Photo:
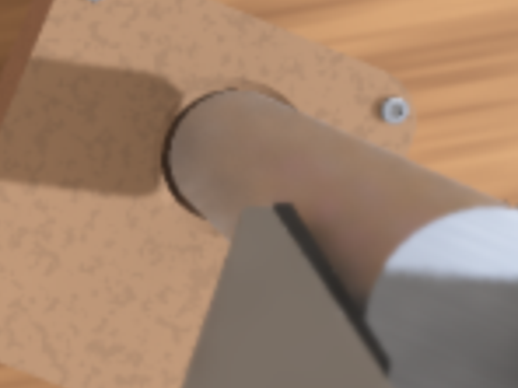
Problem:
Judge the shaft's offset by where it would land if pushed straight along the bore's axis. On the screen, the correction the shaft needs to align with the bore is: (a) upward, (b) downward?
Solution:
(b) downward
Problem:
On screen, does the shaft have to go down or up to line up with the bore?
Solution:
Down
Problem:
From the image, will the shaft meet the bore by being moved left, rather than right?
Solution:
No
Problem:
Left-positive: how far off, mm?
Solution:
2 mm
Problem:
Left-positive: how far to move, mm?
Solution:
-2 mm
